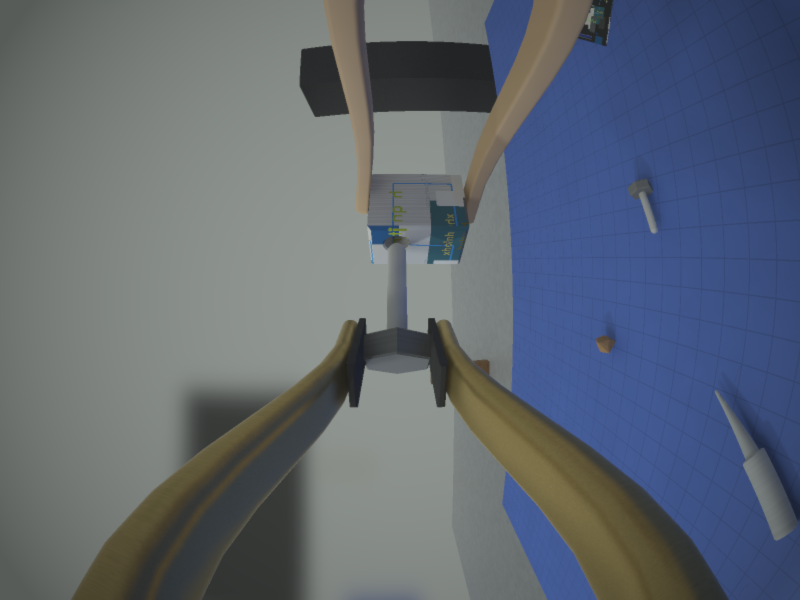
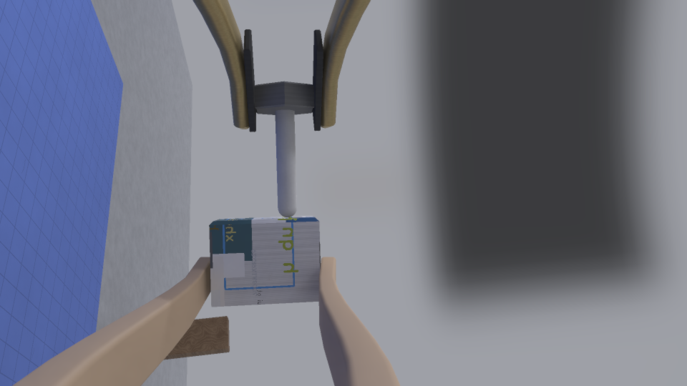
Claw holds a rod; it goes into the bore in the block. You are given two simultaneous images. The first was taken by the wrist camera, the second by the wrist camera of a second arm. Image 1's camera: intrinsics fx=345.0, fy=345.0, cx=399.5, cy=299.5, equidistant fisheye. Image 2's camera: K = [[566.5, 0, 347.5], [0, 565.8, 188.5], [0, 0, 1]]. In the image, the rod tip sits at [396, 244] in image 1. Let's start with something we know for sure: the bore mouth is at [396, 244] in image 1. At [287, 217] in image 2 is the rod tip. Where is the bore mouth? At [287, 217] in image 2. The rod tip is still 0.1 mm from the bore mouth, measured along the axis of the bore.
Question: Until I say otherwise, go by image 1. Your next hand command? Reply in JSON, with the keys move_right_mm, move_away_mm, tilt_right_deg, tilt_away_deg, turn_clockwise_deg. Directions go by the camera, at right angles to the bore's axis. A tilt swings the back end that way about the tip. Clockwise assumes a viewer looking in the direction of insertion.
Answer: {"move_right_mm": 0.0, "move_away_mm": 0.0, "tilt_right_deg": 0, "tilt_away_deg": 0, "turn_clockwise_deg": 0}
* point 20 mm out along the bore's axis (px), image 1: [396, 298]
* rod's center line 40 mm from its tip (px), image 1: [397, 362]
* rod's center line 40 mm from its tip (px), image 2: [284, 89]
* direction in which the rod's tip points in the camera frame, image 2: [0.03, 1.00, -0.01]
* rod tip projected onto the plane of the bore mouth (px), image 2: [287, 217]
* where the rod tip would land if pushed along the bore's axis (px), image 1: [396, 244]
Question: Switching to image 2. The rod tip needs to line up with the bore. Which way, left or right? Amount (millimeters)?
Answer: 0.0 mm
